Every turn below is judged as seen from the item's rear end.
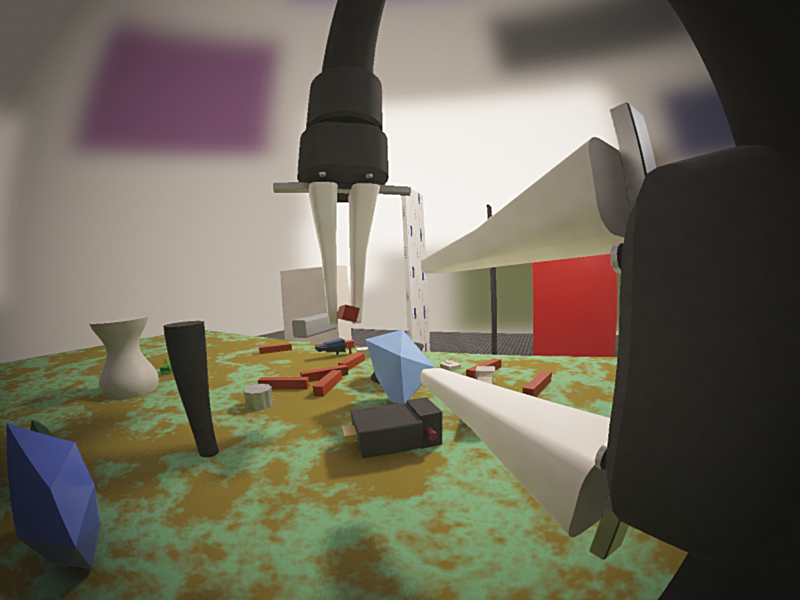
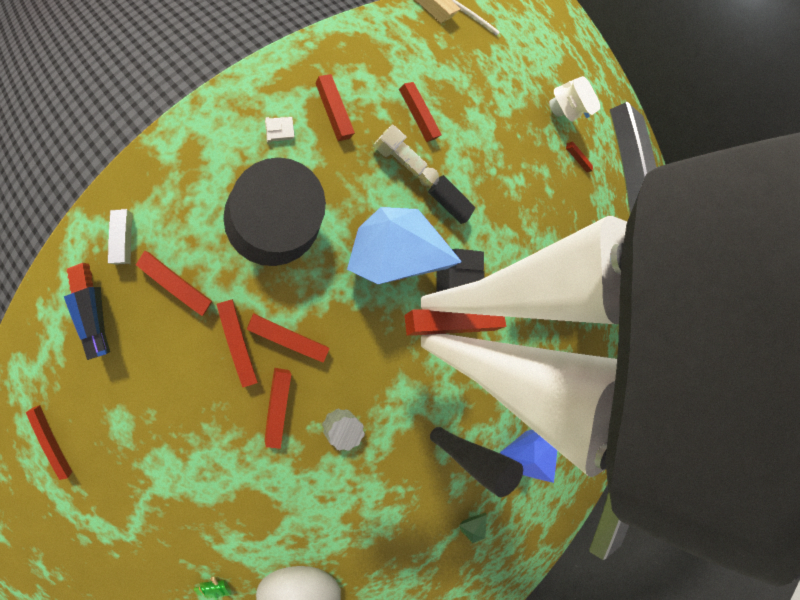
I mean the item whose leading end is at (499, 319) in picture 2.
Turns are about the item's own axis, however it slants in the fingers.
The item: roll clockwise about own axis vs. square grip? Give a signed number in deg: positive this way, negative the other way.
-16.7
